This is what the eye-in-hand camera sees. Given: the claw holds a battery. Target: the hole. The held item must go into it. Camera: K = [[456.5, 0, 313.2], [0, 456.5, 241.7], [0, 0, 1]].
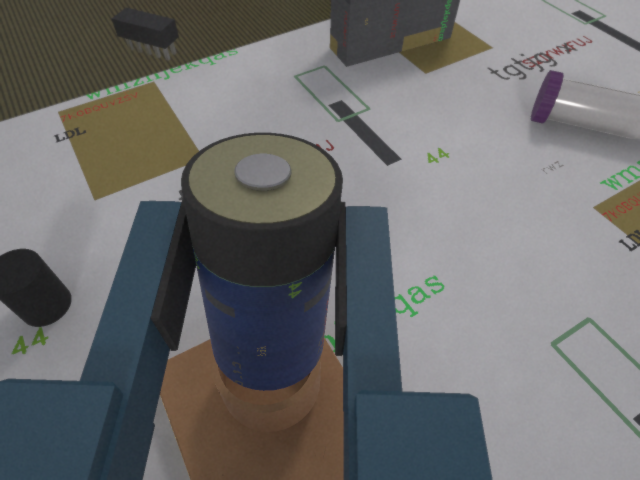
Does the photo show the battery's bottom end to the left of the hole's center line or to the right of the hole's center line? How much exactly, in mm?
right, 1.8 mm

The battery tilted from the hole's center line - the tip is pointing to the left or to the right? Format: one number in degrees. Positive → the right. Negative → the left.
-5

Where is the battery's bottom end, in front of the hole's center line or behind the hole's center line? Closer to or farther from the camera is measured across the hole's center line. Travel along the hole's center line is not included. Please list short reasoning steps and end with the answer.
Tip at (268, 339), hole at (265, 356)
Gap along the axis ≈ 25.2 mm
Pushed straight in, it lands at (274, 370)
Its miss has a component of 15.6 px toward the viewer
Scale that way ≈ 2.75 px/mm
Offset = 15.6 / 2.75 = 5.7 mm
So: in front

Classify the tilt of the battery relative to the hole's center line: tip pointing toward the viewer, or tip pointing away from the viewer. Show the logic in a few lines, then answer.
If it were straight, the battery would be seen about 25° from end-on
It's seen about 33° from end-on
Its tail end leans 33 - 25 = 8° away from the viewer, so its tip points toward the viewer
So: toward

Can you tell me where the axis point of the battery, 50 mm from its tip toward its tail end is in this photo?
(264, 214)

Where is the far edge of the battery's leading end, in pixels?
(259, 297)

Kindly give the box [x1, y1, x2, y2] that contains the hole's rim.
[217, 313, 313, 404]

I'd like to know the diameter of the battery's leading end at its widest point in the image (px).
111 px

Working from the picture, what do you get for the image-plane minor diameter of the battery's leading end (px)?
94 px

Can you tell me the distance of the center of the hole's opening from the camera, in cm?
16.6 cm
